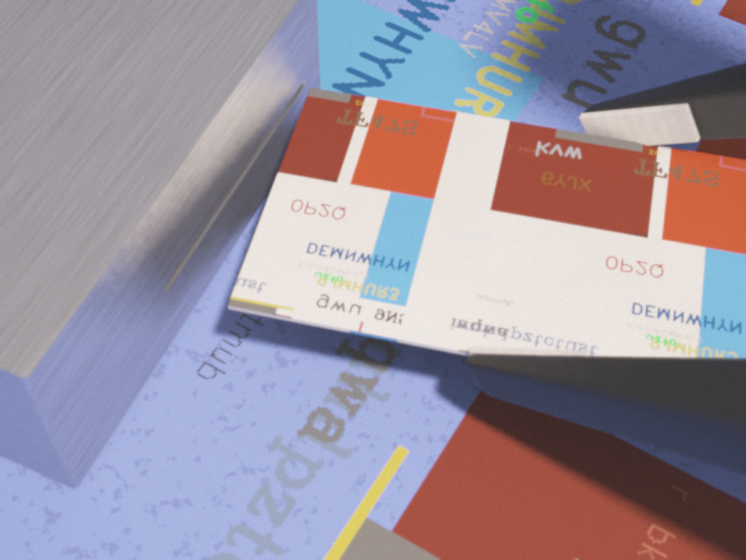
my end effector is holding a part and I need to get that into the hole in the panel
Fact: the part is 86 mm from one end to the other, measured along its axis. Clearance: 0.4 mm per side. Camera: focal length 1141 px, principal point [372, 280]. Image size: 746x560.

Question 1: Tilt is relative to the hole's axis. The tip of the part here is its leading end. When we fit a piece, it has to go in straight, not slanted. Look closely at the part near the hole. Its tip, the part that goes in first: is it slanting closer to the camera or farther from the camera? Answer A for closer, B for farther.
A

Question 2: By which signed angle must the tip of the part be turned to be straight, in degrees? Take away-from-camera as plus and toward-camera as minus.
+6°

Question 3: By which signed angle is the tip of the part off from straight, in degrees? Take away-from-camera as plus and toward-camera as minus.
-6°

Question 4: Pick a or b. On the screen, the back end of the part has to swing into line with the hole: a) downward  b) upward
a
